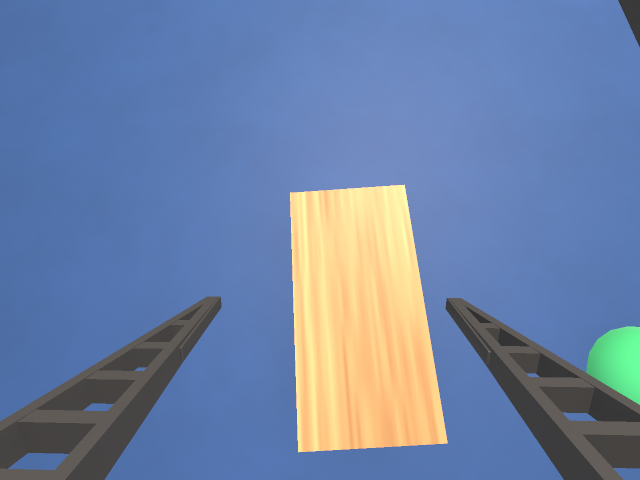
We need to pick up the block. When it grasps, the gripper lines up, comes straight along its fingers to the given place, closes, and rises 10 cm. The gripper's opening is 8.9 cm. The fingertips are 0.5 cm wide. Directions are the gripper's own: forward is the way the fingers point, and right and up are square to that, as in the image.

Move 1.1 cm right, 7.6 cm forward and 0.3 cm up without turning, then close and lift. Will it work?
Yes

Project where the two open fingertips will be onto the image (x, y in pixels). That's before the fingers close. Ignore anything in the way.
[278, 242] and [421, 241]

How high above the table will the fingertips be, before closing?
2.1 cm

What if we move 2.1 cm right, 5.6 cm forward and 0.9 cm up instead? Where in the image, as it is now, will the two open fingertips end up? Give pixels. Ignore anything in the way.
[289, 241] and [450, 241]

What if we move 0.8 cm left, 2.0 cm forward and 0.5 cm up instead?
[217, 271] and [414, 272]

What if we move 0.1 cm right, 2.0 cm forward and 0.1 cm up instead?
[238, 279] and [433, 280]

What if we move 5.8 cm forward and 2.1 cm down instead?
[258, 288] and [409, 289]
